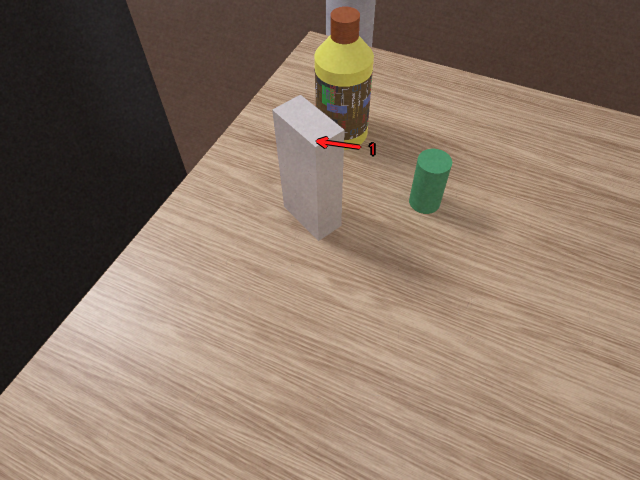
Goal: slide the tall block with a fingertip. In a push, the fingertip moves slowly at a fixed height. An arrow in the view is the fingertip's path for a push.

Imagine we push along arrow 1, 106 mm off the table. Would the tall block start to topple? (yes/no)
yes
